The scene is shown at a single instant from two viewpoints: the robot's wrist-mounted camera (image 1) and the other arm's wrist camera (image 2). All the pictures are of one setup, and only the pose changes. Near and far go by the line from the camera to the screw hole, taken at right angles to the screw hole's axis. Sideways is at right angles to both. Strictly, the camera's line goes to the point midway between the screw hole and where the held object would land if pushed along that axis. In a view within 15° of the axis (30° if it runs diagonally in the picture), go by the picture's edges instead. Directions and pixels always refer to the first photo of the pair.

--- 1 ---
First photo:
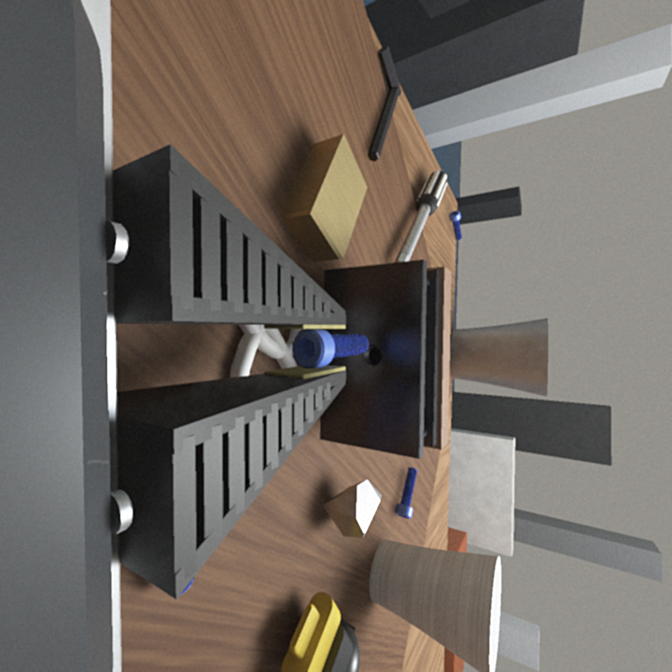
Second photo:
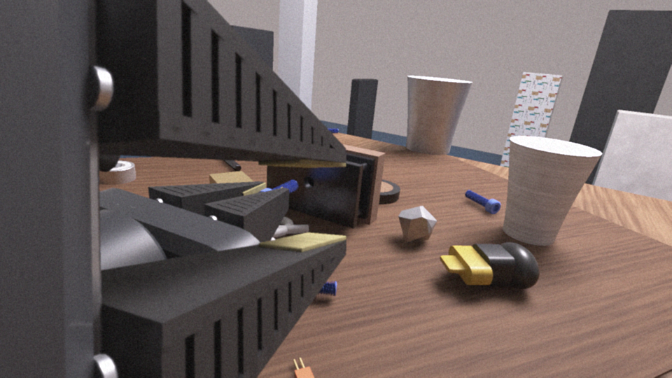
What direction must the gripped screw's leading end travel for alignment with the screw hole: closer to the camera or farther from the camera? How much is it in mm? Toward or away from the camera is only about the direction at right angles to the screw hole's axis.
0.3 mm farther
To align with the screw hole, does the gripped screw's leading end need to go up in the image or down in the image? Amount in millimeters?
4.8 mm down
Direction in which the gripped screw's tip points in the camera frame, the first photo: [0.51, -0.02, 0.86]

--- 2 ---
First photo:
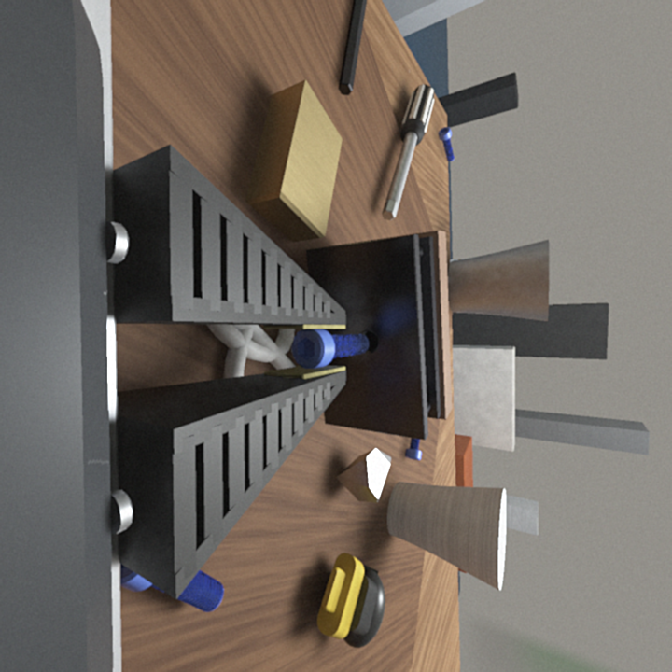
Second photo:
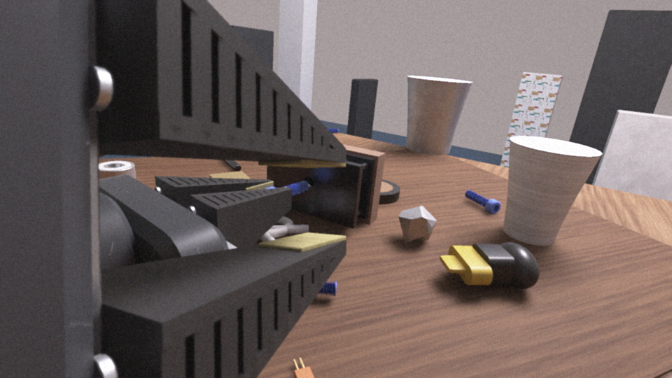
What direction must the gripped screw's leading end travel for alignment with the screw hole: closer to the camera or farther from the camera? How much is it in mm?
1.2 mm closer
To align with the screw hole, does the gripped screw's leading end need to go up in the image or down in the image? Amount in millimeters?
0.7 mm down
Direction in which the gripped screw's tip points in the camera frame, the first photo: [0.51, -0.02, 0.86]

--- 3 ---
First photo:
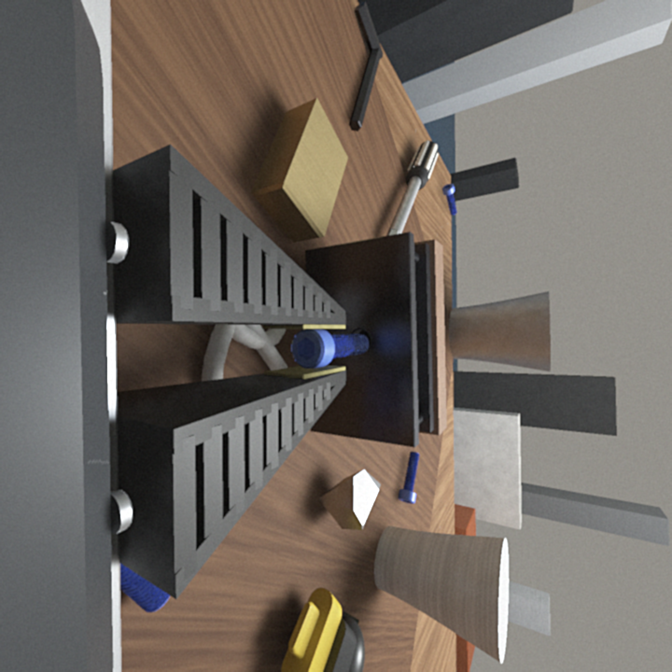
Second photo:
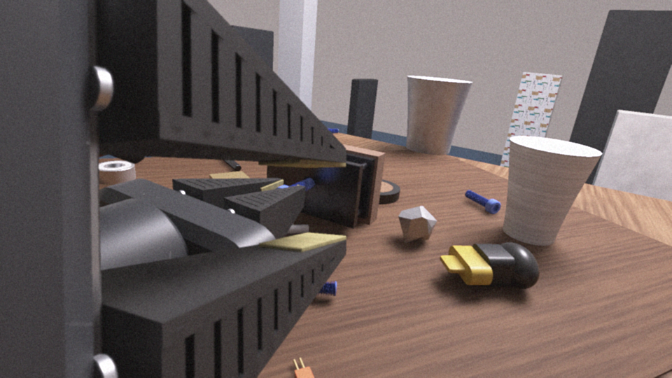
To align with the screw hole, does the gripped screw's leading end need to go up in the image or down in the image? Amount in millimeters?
1.5 mm up
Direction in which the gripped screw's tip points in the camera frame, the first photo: [0.51, -0.02, 0.86]

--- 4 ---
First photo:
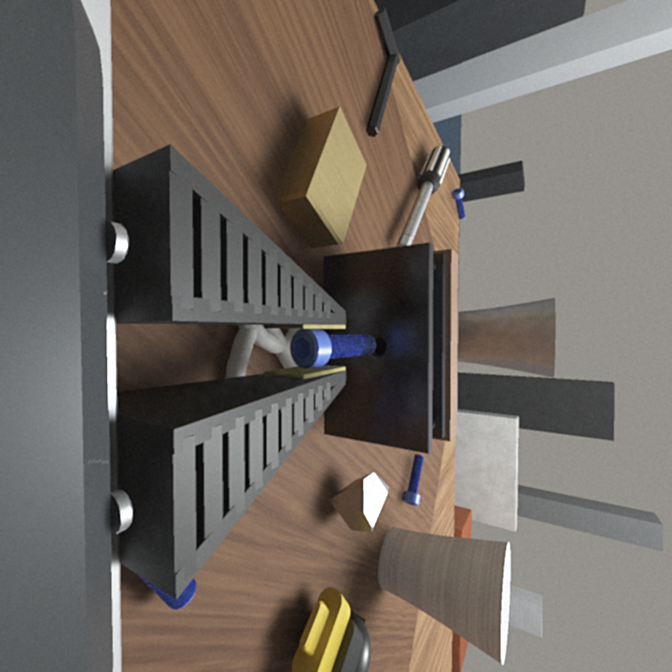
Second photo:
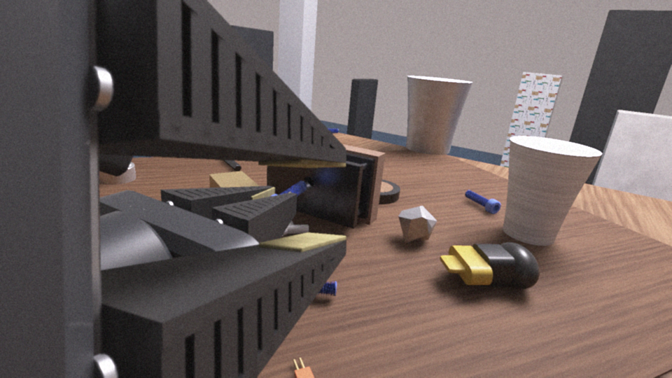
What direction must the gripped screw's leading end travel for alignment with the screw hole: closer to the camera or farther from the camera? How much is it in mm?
0.9 mm closer
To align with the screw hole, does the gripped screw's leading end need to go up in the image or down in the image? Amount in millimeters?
1.2 mm down
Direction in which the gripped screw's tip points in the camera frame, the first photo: [0.63, -0.01, 0.78]
